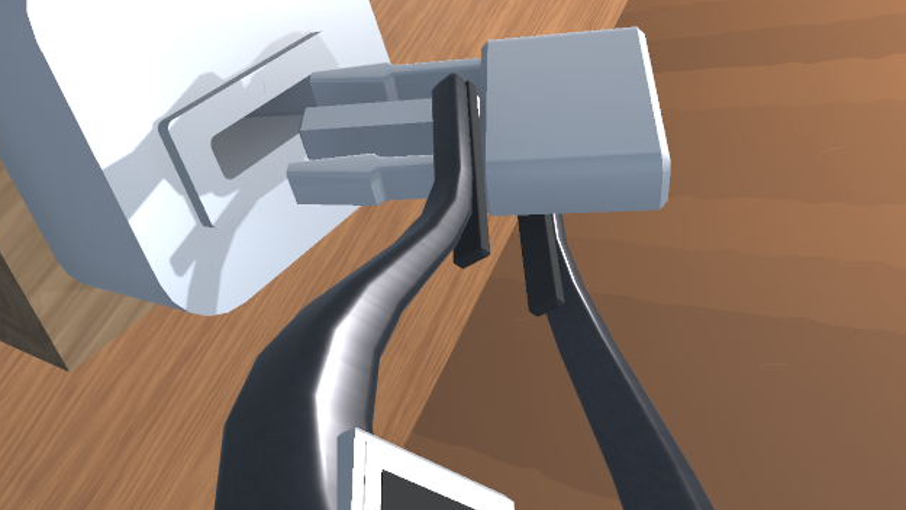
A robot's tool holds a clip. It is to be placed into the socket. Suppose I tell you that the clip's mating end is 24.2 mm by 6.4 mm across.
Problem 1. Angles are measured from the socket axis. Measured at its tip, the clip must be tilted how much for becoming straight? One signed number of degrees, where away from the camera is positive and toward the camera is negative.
+32°

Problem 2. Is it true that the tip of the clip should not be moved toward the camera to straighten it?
Yes

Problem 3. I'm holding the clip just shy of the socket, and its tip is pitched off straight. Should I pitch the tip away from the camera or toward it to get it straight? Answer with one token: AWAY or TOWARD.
AWAY

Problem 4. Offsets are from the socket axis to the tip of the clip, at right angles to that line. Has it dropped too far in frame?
Yes

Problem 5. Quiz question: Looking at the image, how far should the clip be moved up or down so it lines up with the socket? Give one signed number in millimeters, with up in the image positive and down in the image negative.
+1.8 mm

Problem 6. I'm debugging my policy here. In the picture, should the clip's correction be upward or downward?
Upward

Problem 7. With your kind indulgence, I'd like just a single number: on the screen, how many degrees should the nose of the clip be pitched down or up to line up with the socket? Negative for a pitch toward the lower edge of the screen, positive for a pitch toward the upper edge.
+2°

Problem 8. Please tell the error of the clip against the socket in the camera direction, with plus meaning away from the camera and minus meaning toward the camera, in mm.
-4.5 mm

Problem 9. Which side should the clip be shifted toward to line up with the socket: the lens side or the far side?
the far side

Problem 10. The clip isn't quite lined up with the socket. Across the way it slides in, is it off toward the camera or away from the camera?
toward
